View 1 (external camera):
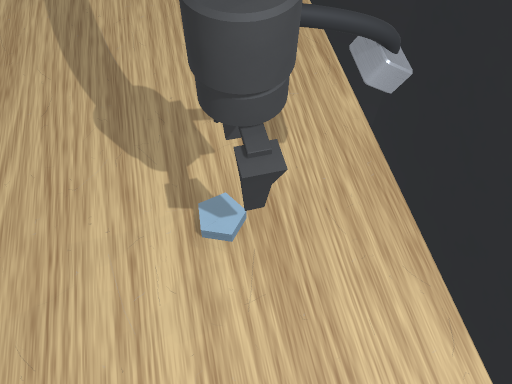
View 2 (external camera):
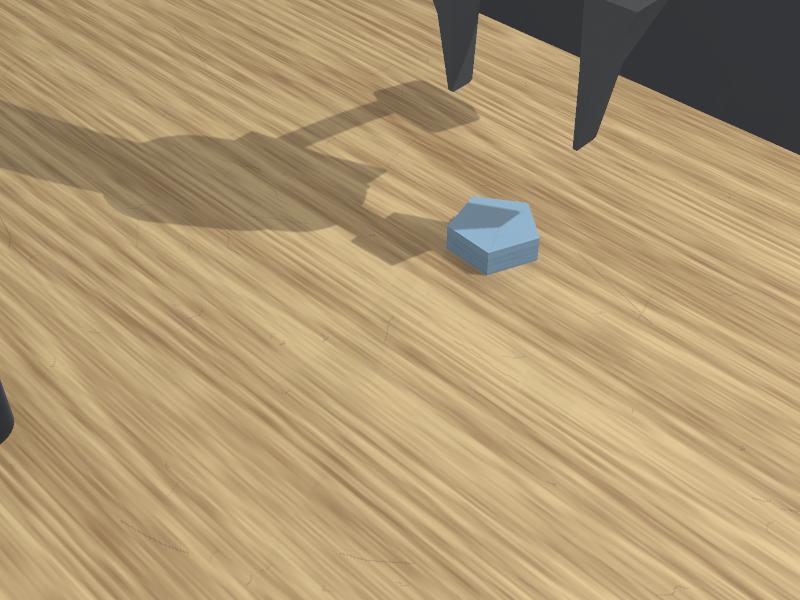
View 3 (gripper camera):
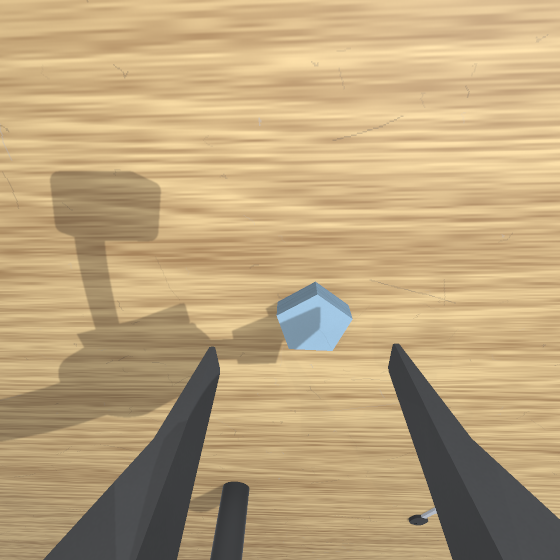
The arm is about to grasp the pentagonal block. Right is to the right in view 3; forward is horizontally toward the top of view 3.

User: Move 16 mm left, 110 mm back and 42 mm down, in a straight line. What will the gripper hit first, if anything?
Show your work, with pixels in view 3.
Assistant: Path of the gripper's tip: (302, 357) to (274, 416)
Height above the table: 66 mm to 23 mm
Nothing is in the way.
Answer: Nothing
